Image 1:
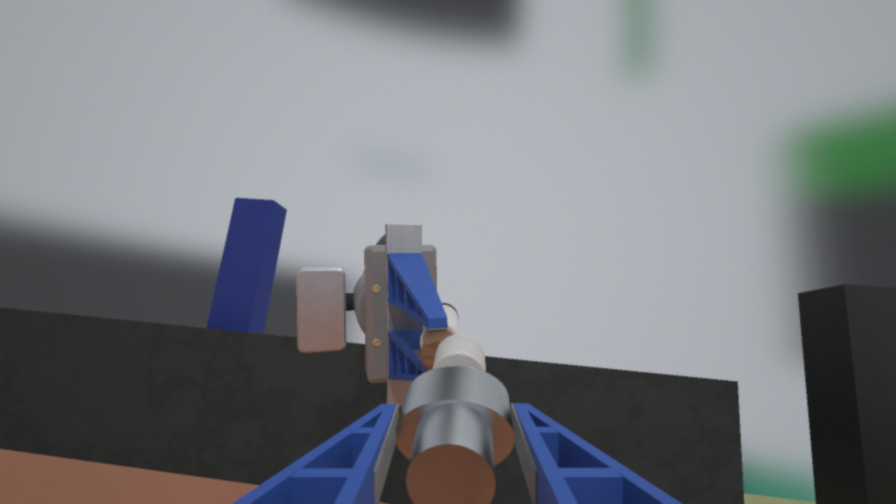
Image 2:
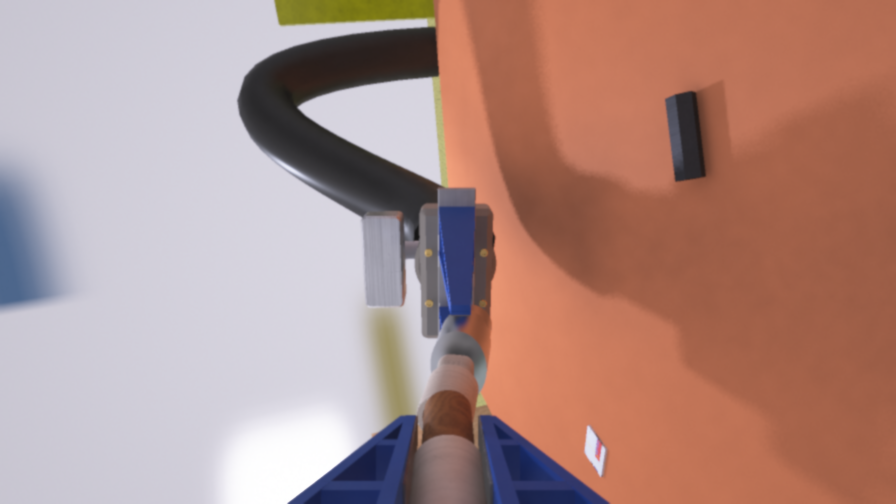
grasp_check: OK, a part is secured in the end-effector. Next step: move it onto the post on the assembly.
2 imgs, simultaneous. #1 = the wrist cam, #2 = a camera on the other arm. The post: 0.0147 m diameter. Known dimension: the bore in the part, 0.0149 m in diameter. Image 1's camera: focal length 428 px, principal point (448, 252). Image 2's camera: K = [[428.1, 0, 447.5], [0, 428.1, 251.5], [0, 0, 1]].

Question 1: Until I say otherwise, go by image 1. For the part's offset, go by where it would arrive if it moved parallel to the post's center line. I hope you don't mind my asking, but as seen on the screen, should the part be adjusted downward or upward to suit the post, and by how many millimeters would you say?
Downward, 1 mm

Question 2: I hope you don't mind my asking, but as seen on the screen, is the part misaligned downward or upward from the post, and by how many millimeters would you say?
Upward, 1 mm

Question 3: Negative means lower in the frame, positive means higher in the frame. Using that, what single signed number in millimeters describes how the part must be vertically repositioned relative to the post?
-1 mm

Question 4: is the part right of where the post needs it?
yes

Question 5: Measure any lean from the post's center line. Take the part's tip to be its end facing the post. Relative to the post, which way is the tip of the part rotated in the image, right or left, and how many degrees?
Right, 3 degrees

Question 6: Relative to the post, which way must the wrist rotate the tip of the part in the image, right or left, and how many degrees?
Left, 3 degrees

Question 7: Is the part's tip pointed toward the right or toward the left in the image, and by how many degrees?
Toward the right, 3°

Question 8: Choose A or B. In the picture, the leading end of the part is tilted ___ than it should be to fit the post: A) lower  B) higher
B

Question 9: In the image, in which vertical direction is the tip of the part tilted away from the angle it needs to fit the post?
Up
